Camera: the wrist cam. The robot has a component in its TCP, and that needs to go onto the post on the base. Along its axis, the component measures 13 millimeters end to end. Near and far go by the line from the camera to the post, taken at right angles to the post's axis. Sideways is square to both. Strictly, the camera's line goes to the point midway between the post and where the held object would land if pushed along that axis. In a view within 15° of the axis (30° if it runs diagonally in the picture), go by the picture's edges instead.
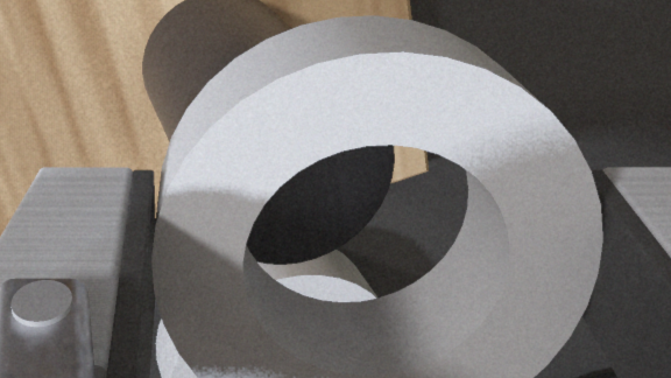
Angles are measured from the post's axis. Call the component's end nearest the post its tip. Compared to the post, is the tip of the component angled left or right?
Right.
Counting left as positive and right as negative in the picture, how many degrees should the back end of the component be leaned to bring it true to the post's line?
-9.3°
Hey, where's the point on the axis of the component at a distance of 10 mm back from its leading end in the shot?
[369, 251]
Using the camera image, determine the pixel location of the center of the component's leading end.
[352, 204]
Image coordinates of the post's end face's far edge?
[348, 241]
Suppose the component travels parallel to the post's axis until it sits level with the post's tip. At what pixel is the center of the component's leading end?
[334, 181]
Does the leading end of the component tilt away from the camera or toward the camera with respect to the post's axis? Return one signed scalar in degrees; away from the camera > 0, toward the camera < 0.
10.3
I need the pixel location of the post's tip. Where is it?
[299, 177]
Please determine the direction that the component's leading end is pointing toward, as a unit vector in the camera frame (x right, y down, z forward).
[0.00, -0.35, 0.94]
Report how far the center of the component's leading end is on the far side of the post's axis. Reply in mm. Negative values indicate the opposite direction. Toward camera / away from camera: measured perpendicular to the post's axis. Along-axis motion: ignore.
3
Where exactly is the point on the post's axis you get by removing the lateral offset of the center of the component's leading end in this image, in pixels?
[316, 200]
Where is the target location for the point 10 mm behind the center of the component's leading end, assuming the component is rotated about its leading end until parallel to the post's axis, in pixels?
[392, 253]
